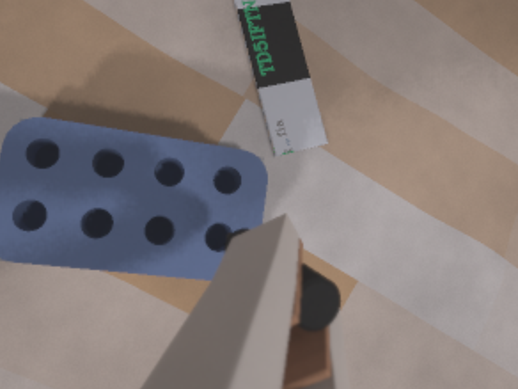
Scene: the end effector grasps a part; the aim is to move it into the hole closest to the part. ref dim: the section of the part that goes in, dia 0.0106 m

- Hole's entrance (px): (219, 237)
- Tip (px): (228, 235)
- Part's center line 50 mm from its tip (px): (276, 273)
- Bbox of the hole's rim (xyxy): [204, 222, 233, 251]
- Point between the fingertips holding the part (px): (287, 274)
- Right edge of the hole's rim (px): (233, 237)
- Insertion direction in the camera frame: [-0.30, 0.13, 0.94]
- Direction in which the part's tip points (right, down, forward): [-0.42, -0.06, 0.91]
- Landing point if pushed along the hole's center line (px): (223, 235)

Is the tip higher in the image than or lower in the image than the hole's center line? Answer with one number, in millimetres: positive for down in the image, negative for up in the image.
-0.8

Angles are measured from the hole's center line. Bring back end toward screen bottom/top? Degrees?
Toward screen top, 11°

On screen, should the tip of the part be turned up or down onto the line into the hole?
down
